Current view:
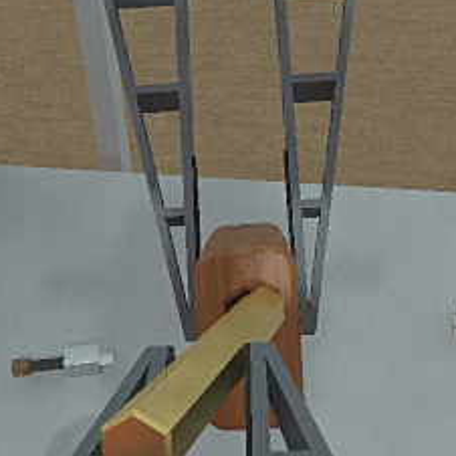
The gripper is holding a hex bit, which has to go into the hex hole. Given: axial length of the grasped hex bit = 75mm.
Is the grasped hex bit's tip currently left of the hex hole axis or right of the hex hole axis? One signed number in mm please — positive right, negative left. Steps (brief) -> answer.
Tip at (264, 308), hex hole at (246, 313)
Gap along the axis ≈ 6.7 mm
Pushed straight in, it lands at (263, 302)
Its miss has a component of 17.6 px right
Scale that way ≈ 4.84 px/mm
Offset = 17.6 / 4.84 = 3.6 mm
Answer: +3.6
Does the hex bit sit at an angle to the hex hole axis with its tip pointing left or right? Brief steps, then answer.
Tip at (264, 308)
50 mm back along its center line: (196, 382)
If it were straight, that would be at (271, 376)
The difference has a component of 74.4 px left
At about 7.38 px/mm, that's 74.4 / 7.38 = 10.1 mm
Its rear end leans asin(10.1 / 50) = 12° that way, so its tip points right
Answer: right
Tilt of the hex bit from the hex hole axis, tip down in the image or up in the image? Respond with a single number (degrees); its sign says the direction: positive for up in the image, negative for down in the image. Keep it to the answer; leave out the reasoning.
+1
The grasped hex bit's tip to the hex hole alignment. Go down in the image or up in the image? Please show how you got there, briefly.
Tip at (264, 308), hex hole at (246, 313)
Gap along the axis ≈ 6.7 mm
Pushed straight in, it lands at (263, 302)
Its miss has a component of 11.6 px up in the image
Scale that way ≈ 4.77 px/mm
Offset = 11.6 / 4.77 = 2.4 mm
Answer: down
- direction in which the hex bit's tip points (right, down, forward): [0.22, -0.14, 0.97]
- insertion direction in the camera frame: [0.02, -0.12, 0.99]
